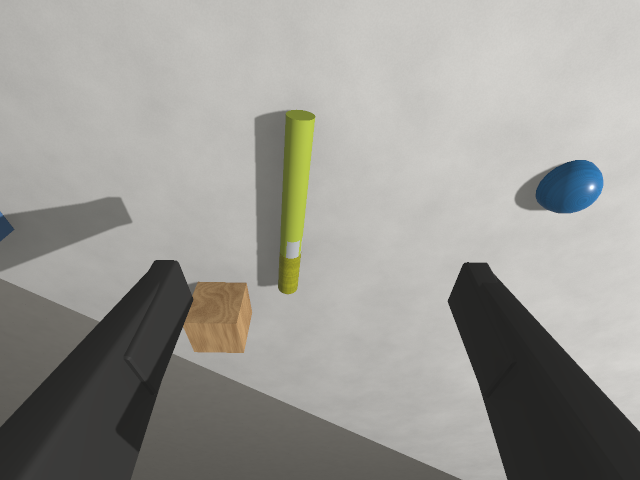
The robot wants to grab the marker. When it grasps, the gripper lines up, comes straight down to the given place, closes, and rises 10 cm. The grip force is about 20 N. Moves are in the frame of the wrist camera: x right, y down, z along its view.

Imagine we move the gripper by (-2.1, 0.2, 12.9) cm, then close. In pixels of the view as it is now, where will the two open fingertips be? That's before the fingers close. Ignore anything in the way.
(232, 261) and (350, 261)

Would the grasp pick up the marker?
No
